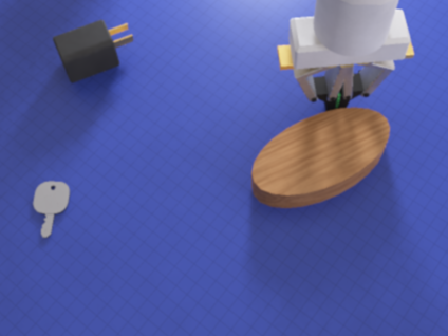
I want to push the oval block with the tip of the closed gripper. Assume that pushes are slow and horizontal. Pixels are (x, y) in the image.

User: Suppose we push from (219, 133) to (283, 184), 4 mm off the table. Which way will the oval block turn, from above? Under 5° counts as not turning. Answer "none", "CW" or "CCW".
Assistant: CCW

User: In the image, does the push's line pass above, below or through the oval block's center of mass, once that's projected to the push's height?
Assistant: Below it

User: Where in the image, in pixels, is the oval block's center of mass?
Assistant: (320, 157)

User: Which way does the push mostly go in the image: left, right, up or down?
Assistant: right
